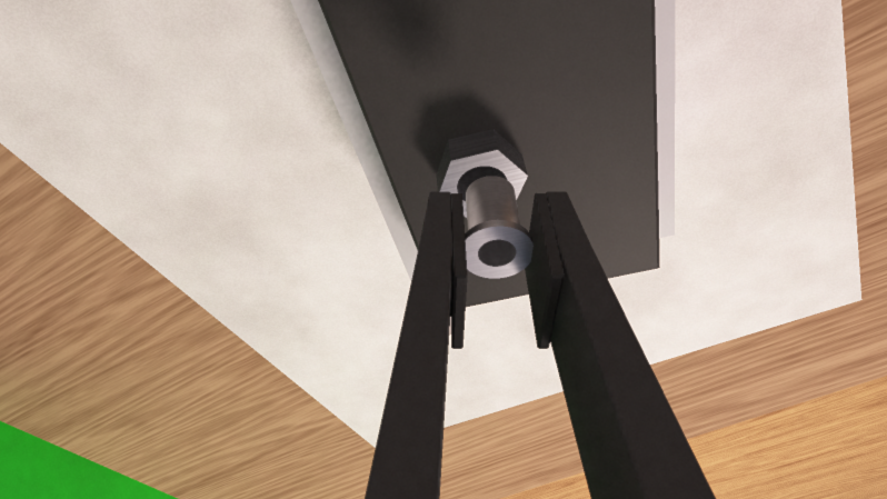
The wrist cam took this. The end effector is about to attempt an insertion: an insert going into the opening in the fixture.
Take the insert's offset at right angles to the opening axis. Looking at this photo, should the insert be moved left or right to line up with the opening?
It should be moved left.

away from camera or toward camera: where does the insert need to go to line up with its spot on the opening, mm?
away from camera, 8.3 mm

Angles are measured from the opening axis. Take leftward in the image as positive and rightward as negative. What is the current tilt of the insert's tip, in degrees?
-2°
